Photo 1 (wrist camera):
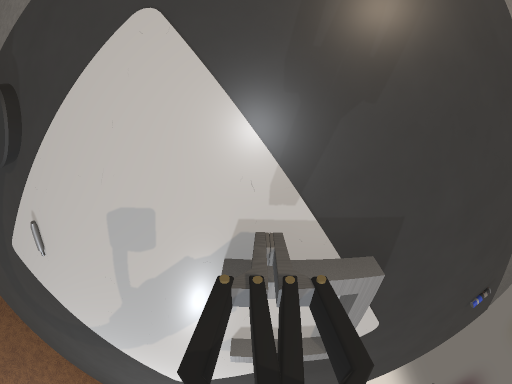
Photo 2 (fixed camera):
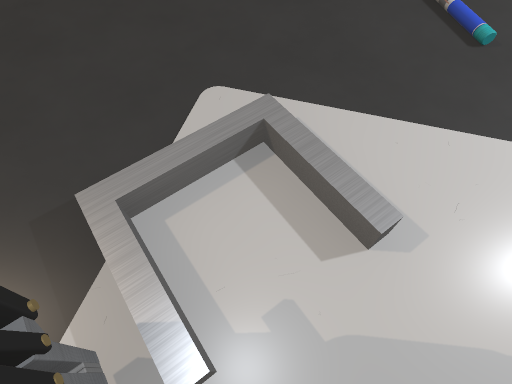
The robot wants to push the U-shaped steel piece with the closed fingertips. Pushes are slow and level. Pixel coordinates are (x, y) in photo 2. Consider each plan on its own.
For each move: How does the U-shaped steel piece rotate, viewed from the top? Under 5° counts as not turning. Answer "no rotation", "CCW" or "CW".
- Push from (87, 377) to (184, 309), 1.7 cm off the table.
CCW
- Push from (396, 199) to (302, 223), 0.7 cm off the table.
CW
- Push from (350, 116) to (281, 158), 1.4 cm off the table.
no rotation
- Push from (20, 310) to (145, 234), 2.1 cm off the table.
no rotation
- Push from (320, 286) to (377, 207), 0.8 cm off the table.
CCW
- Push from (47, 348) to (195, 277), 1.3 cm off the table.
CCW
